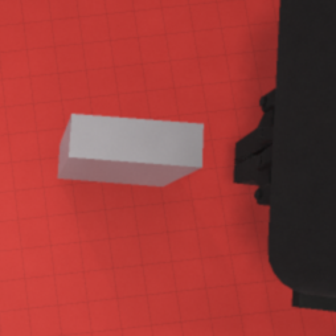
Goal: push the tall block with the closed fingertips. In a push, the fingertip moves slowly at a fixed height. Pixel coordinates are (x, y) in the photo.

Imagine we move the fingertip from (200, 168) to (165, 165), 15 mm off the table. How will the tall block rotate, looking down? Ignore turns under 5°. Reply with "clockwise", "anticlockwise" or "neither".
neither

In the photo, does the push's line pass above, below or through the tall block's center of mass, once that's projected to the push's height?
Through it

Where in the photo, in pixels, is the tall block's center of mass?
(122, 154)
